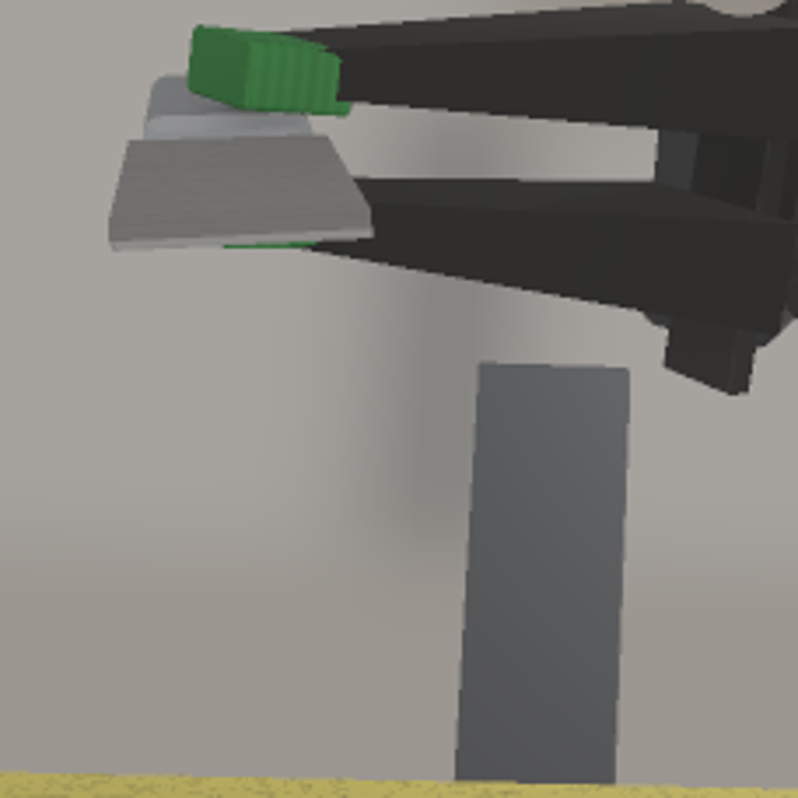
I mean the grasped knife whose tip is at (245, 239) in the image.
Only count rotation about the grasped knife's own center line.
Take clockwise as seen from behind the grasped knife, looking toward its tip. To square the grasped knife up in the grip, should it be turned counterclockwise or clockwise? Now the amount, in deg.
8.9° counterclockwise
